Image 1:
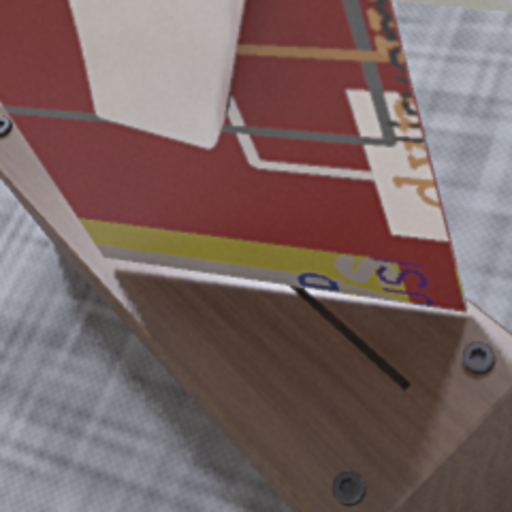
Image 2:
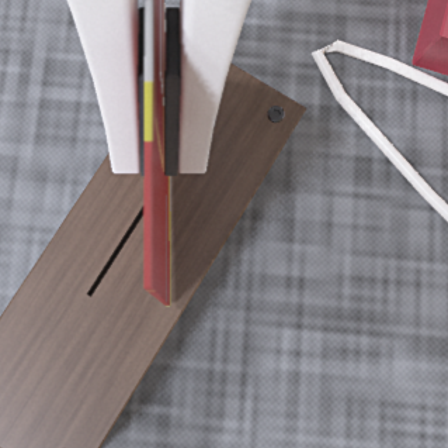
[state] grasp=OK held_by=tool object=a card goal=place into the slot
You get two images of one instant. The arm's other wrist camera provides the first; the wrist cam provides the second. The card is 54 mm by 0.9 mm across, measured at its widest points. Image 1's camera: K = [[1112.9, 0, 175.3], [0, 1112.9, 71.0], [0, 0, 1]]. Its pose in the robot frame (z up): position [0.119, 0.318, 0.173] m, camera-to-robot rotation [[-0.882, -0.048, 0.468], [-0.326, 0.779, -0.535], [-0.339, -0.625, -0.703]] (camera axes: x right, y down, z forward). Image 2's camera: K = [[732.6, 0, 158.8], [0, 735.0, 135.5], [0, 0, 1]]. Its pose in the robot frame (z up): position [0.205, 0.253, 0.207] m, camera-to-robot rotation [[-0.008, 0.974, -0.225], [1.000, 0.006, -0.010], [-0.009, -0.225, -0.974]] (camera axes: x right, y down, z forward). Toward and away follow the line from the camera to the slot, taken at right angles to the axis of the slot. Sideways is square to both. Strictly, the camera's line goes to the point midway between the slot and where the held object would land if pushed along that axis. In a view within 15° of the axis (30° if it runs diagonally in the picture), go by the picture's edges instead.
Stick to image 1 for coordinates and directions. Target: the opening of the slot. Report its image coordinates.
[271, 264]
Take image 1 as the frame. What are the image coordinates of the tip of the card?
[272, 281]
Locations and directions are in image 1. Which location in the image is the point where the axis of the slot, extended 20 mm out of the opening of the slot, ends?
[229, 187]
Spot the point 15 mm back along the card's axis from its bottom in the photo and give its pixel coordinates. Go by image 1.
[243, 221]
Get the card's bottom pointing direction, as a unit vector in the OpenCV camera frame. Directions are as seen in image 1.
[0.31, 0.65, 0.70]
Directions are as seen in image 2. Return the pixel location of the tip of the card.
[168, 185]
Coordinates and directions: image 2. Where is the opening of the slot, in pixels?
[153, 193]
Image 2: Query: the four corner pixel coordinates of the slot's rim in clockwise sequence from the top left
[210, 99], [215, 102], [93, 293], [88, 290]
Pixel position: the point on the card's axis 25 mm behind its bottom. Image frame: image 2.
[165, 162]
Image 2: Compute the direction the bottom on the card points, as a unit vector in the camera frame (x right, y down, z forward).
[0.04, 0.25, 0.97]
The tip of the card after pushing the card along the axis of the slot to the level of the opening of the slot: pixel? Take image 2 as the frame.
[168, 186]
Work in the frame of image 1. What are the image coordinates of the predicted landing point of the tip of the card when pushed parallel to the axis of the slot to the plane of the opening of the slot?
[276, 287]
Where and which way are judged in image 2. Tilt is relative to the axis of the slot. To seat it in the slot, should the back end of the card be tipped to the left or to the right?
right
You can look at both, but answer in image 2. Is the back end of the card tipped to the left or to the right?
left
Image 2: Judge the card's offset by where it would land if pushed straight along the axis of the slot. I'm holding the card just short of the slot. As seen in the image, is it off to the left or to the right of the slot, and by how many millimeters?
To the right, 3 mm
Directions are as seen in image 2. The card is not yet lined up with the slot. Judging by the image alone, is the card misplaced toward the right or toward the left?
Toward the right
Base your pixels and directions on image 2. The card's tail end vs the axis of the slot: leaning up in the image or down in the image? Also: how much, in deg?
1° up
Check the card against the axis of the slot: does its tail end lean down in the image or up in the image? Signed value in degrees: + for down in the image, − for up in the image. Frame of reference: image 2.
-1
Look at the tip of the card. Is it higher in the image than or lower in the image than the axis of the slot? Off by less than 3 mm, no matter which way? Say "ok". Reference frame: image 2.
ok
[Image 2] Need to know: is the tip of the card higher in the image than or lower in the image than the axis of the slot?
higher
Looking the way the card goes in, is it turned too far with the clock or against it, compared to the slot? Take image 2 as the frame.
Against it
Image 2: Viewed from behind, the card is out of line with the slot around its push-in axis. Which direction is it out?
Counterclockwise
